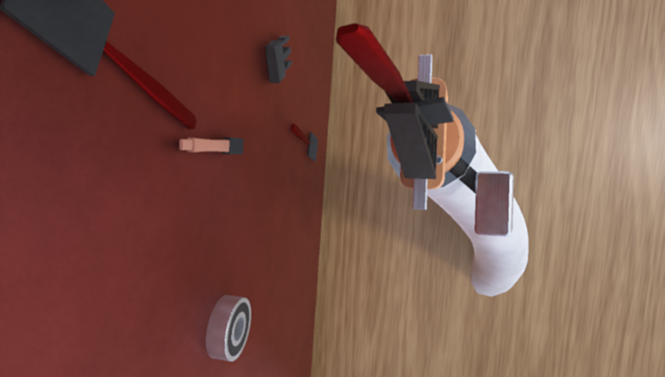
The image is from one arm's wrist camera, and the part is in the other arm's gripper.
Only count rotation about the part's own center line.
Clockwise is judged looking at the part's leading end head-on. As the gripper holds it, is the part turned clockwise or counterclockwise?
Counterclockwise
